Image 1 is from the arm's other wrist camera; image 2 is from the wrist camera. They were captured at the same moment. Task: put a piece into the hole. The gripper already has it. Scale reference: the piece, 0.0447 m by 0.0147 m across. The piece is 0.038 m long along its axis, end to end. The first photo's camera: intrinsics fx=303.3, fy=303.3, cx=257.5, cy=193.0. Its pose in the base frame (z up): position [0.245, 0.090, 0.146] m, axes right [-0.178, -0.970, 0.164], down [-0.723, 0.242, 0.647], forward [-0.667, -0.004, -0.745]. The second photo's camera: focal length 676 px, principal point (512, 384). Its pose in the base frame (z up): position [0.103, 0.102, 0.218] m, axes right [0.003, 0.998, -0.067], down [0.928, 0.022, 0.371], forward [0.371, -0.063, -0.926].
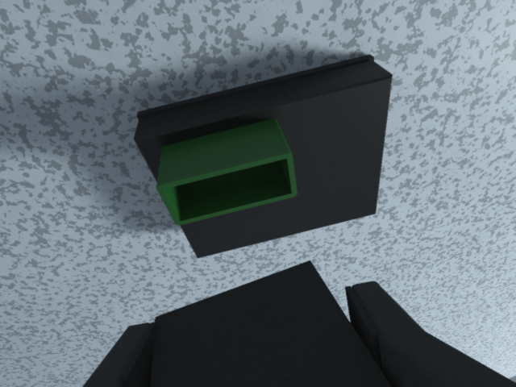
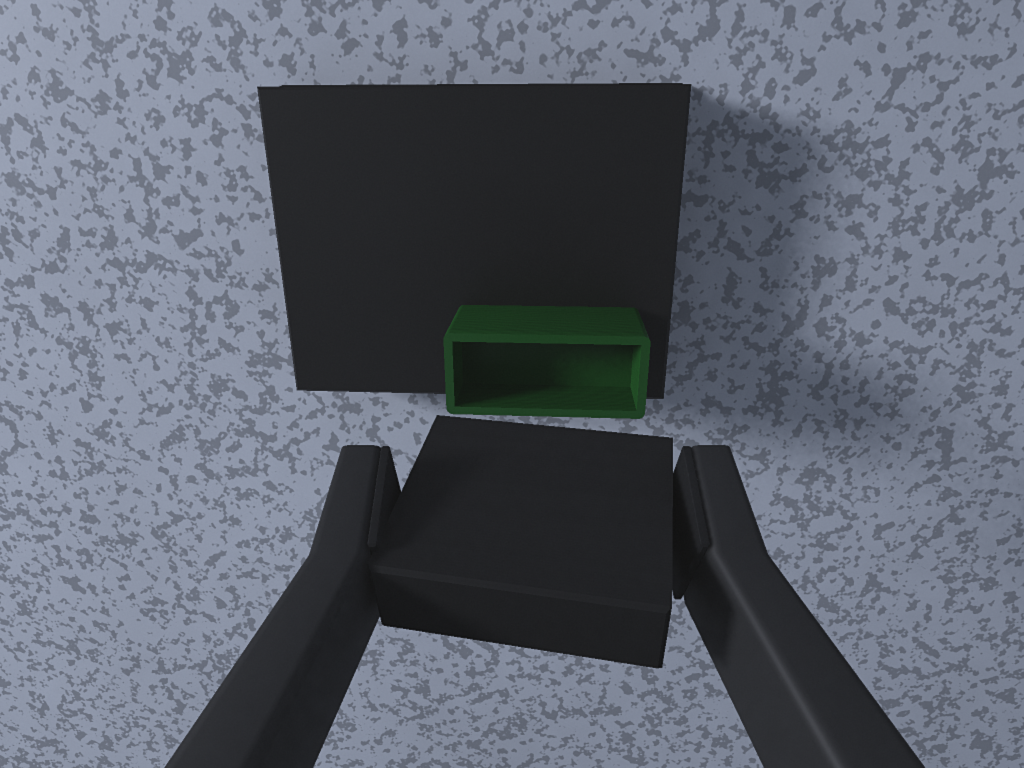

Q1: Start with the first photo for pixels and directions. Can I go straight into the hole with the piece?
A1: Not yet. Tilt the piece's tail end 6° left and 14° to the far side, pivoting on its leading end. Move the piece 1.9 mm right and 2.6 mm to the near side. Then push it straight in.
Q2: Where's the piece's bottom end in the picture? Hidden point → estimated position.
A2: (241, 303)
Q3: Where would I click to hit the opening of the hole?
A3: (230, 191)
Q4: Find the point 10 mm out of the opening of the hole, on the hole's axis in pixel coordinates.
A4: (233, 208)
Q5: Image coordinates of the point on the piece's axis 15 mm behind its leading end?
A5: (253, 349)
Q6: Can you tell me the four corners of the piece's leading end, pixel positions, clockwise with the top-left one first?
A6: (159, 315), (307, 261), (313, 293), (176, 345)
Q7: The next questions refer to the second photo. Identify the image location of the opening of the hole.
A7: (545, 376)
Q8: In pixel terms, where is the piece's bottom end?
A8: (551, 453)
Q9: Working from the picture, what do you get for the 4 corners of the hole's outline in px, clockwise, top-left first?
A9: (452, 341), (641, 345), (636, 411), (454, 406)
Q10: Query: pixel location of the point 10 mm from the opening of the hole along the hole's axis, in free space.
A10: (544, 391)
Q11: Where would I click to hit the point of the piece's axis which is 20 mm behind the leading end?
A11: (534, 529)
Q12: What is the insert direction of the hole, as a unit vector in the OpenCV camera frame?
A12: [0.07, -0.37, 0.93]
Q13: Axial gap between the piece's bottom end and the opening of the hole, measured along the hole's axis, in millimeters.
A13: 47.0 mm
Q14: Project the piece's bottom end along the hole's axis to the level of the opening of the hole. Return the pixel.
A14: (554, 368)
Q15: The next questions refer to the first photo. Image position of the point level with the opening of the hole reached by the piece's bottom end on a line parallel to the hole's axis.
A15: (226, 196)
